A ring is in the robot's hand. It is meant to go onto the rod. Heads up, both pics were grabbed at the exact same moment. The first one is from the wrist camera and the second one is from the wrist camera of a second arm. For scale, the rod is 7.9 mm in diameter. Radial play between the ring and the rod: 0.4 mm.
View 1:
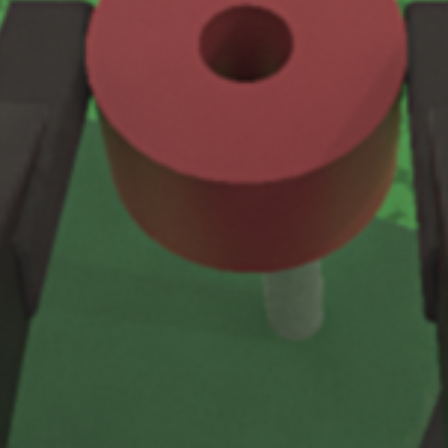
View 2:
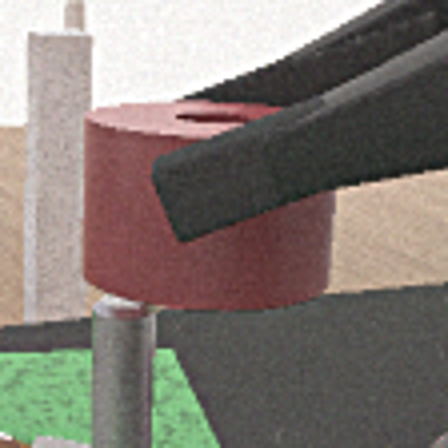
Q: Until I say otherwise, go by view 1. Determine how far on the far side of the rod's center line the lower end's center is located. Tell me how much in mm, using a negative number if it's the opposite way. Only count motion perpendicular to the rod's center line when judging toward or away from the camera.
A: -9.4
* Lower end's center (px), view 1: (253, 146)
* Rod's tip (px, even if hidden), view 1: (276, 88)
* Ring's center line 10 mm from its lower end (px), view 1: (249, 95)
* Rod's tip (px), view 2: (124, 300)
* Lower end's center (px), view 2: (206, 275)
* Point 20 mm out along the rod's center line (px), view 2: (129, 139)
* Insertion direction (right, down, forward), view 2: [-0.04, 0.94, 0.34]
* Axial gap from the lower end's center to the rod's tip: 4.2 mm
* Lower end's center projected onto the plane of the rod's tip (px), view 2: (204, 308)
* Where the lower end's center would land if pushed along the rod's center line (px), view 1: (255, 165)

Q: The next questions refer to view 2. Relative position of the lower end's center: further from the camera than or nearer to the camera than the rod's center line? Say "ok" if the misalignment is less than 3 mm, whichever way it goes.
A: ok
